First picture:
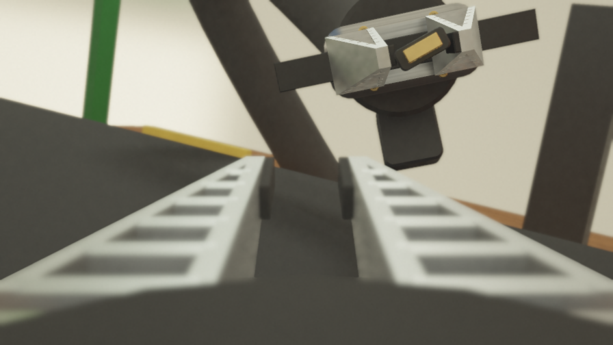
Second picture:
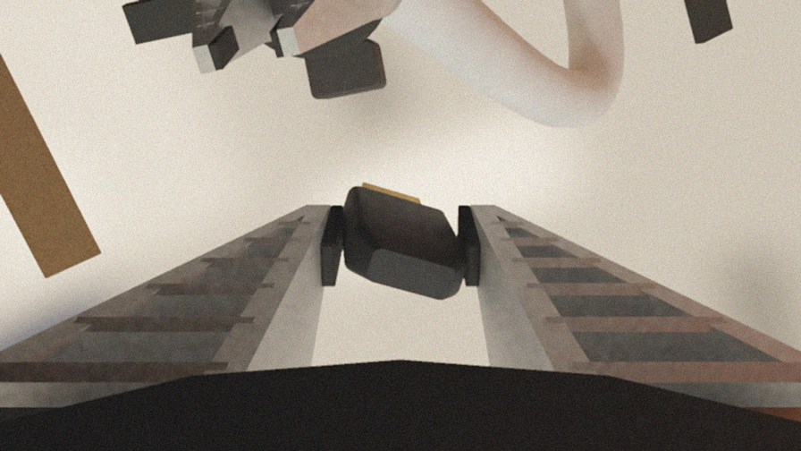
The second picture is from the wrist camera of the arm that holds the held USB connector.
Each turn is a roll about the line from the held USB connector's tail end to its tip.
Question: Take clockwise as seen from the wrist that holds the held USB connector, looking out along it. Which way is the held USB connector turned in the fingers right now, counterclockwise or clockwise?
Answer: Clockwise

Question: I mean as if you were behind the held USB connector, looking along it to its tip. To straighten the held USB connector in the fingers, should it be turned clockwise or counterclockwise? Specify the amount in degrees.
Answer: Counterclockwise, 18°

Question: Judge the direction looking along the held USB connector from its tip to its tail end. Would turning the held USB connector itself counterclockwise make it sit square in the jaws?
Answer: No

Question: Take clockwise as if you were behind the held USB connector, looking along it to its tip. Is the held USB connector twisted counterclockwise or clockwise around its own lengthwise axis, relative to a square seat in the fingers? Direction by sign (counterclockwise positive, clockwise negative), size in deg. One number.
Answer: -18
